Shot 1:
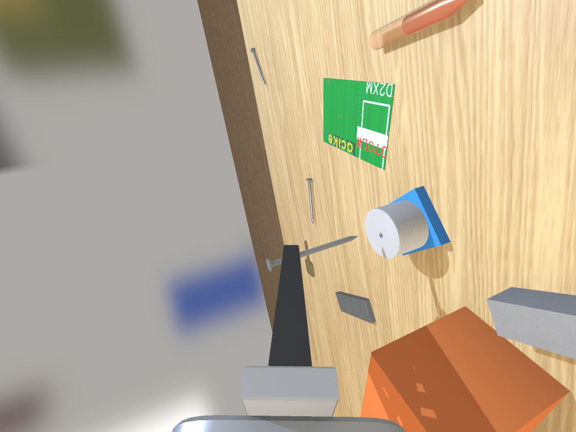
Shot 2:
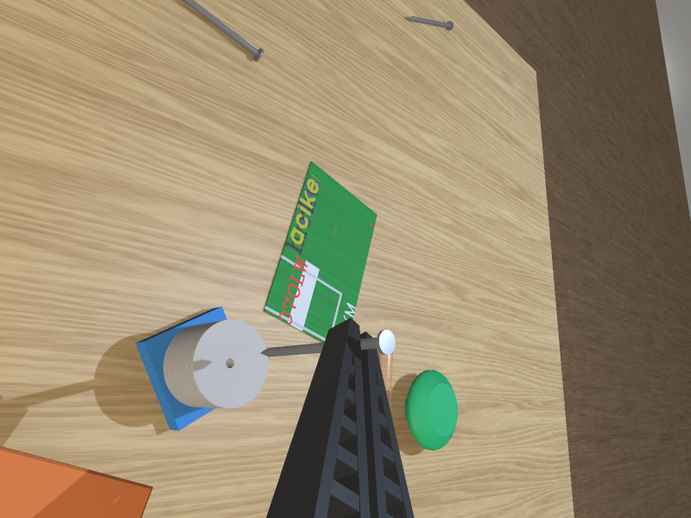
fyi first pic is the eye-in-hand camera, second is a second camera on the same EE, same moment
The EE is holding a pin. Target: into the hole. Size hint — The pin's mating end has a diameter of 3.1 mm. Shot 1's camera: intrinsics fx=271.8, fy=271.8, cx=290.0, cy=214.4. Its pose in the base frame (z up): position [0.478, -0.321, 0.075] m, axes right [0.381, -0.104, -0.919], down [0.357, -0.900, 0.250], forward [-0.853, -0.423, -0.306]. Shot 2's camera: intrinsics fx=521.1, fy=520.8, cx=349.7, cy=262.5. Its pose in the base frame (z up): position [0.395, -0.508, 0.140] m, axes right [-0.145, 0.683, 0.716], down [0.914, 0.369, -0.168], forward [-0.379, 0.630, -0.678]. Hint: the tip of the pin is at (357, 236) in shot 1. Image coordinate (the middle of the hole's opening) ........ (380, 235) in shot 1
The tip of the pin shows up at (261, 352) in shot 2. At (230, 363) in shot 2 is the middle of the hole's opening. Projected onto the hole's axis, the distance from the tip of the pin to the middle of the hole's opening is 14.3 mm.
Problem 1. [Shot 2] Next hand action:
Move the pin 3 mm toward the bottom of the picture and 3 mm toward the viewer. Then guide it straight in.
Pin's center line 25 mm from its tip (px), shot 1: (320, 248)
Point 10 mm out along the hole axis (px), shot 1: (367, 239)
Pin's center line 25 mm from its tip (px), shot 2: (309, 348)
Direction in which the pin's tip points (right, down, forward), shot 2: [-0.72, 0.17, 0.68]
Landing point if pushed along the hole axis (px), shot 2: (237, 354)
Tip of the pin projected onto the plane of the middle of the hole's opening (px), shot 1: (377, 229)

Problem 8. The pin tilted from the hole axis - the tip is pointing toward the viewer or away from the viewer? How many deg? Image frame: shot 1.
0 degrees
